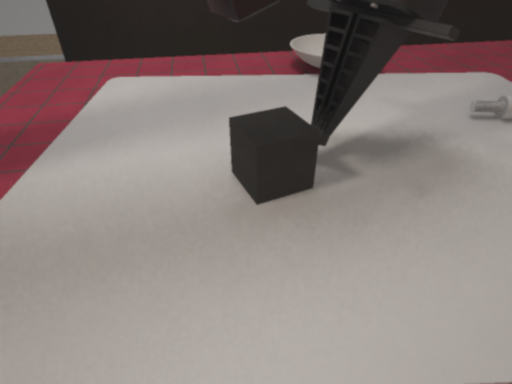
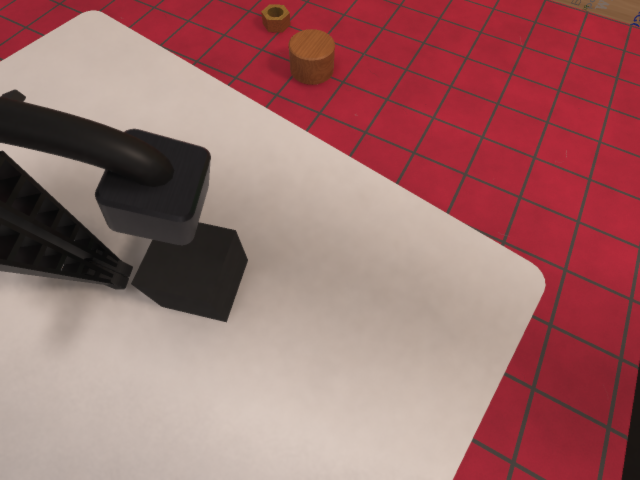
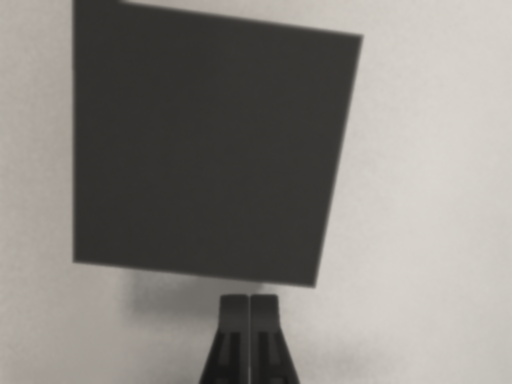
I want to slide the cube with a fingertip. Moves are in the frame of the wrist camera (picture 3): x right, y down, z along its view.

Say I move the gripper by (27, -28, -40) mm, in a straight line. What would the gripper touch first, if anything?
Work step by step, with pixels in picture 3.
Path of the gripper's tip: (249, 303) to (383, 212)
Height above the table: 15 mm to 46 mm
After 28 mm, a finger hits the cube at (299, 255).
Answer: The cube
